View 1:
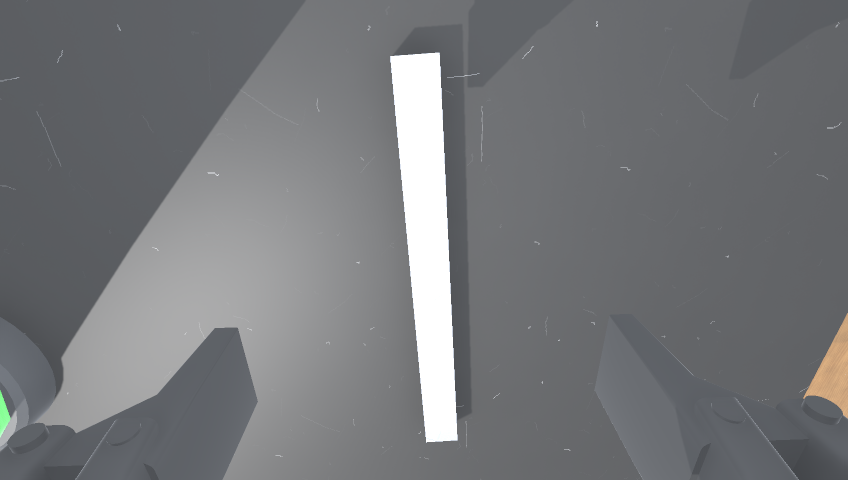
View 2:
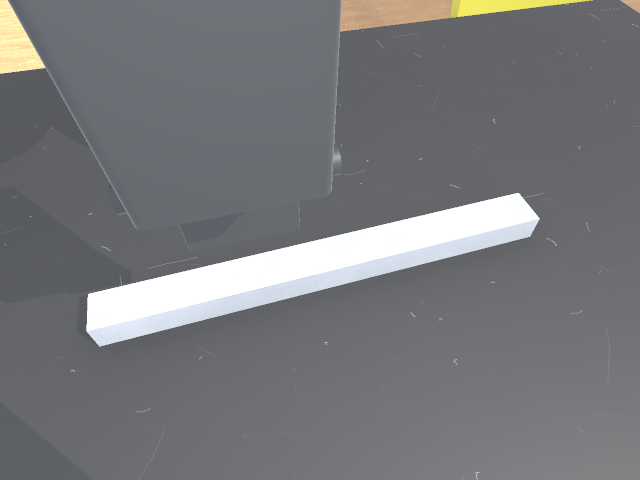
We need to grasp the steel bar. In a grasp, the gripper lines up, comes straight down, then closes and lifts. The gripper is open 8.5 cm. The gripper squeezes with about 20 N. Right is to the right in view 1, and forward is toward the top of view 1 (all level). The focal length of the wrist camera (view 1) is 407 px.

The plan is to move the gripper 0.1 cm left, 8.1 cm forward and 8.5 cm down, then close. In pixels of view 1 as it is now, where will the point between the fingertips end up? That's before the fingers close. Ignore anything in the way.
(417, 8)

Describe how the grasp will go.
The fingers miss it, and close on air.
